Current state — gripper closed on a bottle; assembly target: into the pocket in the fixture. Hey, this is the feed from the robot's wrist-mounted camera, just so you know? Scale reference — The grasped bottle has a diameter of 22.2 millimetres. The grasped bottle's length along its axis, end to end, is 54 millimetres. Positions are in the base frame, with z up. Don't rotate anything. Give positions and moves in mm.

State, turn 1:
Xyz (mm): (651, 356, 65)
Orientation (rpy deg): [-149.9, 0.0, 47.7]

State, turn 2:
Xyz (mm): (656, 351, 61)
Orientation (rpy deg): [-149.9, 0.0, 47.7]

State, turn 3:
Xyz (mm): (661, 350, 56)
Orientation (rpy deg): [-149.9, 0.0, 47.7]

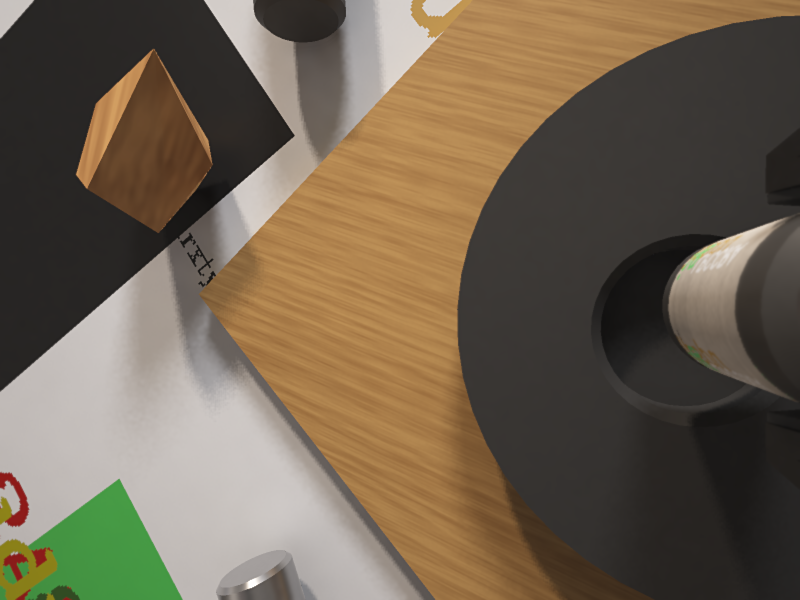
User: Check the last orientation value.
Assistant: [-149.9, 0.0, 47.7]
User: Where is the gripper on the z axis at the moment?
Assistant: 56
